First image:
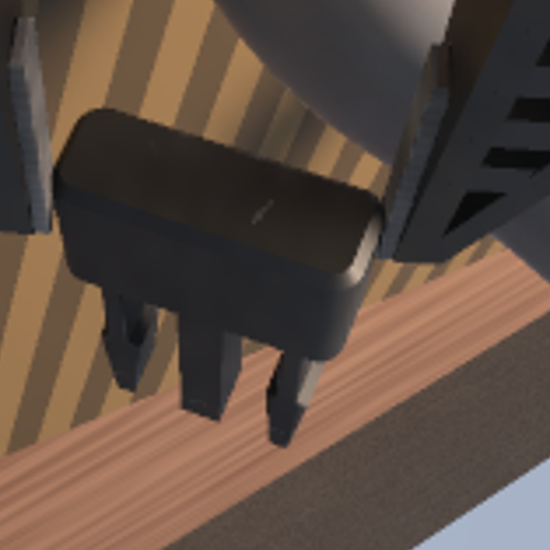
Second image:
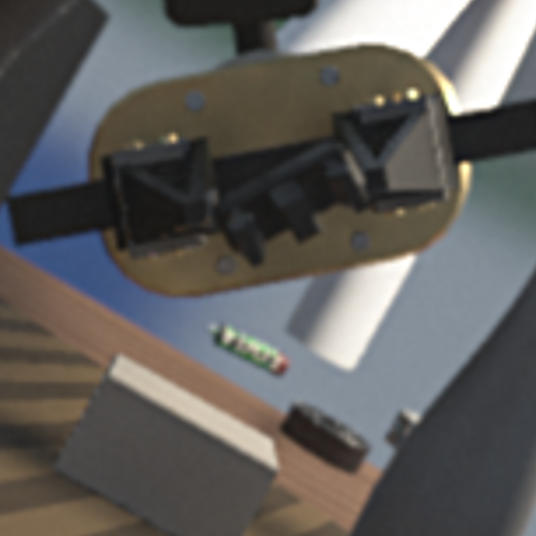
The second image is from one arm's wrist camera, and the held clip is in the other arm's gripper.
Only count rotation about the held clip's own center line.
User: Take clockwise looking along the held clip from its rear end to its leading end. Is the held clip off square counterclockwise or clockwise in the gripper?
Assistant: Clockwise

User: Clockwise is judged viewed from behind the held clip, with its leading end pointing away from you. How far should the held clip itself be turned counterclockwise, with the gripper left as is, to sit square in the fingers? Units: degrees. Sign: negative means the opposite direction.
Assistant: 17

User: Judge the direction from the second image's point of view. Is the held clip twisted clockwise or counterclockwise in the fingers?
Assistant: Counterclockwise

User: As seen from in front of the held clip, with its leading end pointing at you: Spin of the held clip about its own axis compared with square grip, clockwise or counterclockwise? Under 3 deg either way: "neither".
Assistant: Counterclockwise
